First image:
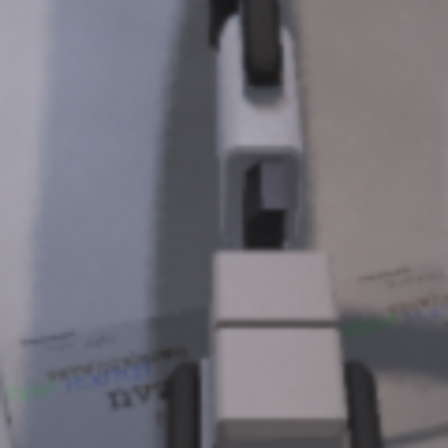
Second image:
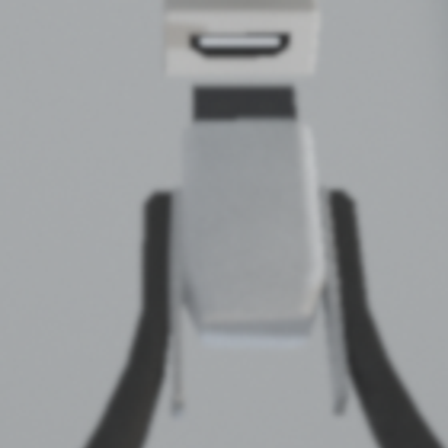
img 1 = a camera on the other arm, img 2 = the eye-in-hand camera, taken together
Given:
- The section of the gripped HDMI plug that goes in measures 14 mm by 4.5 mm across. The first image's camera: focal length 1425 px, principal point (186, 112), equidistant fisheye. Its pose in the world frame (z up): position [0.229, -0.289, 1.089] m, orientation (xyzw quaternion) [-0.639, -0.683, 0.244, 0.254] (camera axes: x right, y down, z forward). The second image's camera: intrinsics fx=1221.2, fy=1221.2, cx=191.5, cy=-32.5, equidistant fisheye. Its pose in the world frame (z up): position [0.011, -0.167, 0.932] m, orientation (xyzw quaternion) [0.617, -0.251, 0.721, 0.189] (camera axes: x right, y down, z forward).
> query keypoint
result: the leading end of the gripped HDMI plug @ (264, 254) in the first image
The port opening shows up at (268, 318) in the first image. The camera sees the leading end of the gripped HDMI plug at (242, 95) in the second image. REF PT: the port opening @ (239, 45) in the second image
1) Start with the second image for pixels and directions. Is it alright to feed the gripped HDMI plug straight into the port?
Yes. It's lined up and straight, so push it straight in.
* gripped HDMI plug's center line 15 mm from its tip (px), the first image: (259, 168)
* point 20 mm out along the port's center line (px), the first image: (261, 195)
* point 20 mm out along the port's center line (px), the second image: (245, 149)
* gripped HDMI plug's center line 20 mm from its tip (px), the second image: (249, 207)
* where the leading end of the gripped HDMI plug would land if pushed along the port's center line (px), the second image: (239, 45)
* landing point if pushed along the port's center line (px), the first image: (268, 318)
